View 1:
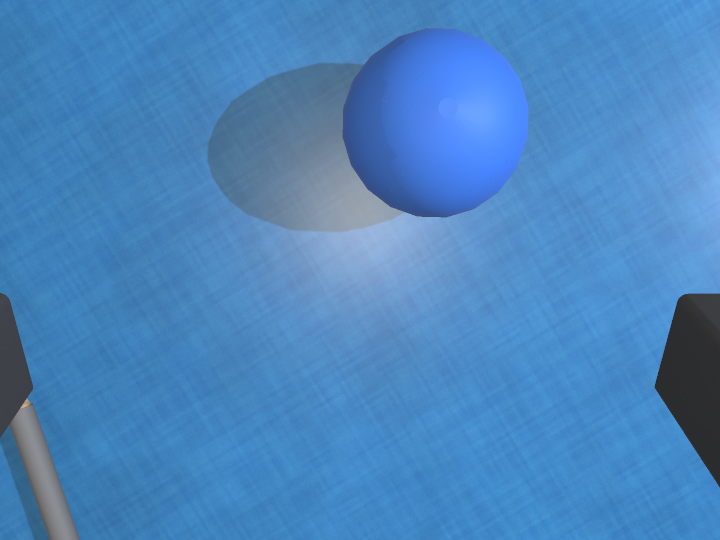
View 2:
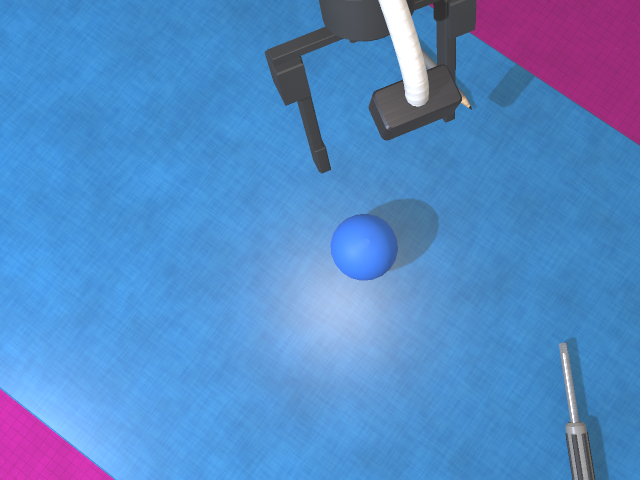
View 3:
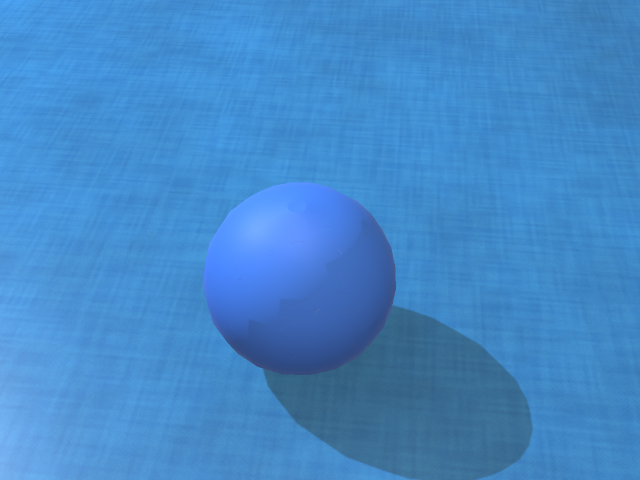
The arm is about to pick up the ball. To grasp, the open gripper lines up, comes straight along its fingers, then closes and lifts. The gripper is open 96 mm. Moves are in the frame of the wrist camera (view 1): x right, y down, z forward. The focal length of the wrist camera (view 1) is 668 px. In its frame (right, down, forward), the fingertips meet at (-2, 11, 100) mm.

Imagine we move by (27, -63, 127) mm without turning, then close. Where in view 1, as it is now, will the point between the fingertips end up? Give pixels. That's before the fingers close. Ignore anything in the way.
(433, 116)

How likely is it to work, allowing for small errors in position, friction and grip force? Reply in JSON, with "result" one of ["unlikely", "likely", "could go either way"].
{"result": "could go either way"}
